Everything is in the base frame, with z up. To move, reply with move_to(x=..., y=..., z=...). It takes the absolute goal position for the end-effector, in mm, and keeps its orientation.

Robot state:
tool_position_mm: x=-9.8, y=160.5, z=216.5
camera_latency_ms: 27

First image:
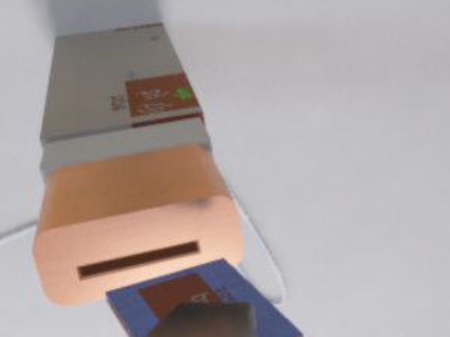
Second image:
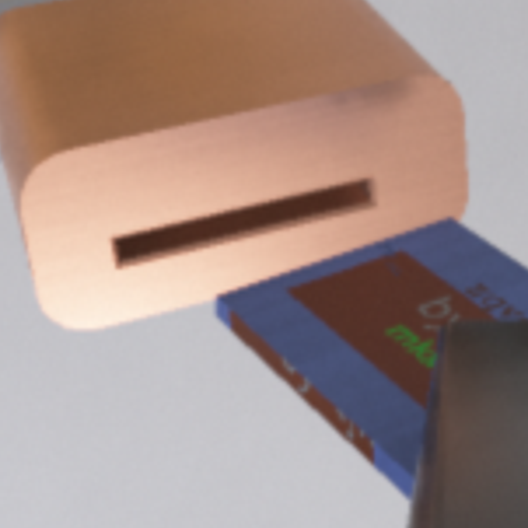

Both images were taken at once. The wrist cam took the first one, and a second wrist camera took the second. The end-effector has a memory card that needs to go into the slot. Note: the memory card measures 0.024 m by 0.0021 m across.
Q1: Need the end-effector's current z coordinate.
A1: 216.5
